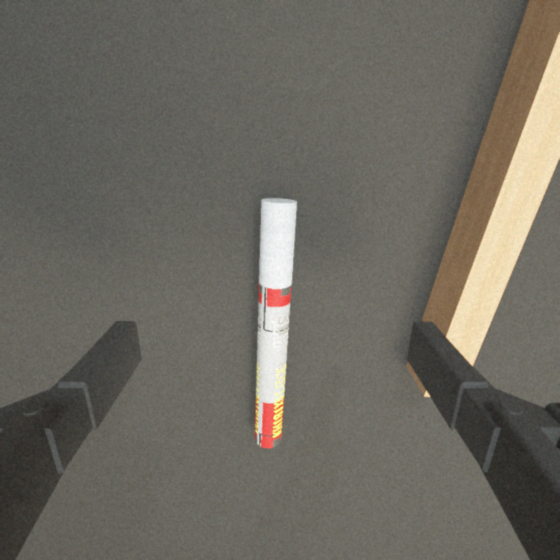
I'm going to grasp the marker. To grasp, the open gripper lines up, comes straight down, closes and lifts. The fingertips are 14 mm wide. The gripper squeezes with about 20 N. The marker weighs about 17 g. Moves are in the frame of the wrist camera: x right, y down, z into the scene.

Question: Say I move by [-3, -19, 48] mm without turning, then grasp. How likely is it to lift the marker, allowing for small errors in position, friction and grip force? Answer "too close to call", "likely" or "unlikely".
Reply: likely

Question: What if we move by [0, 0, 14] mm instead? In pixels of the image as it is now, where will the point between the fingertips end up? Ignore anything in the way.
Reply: [275, 335]

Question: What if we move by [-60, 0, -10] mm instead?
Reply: [100, 345]

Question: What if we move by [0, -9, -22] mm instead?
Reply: [274, 323]

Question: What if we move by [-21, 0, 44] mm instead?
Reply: [234, 325]
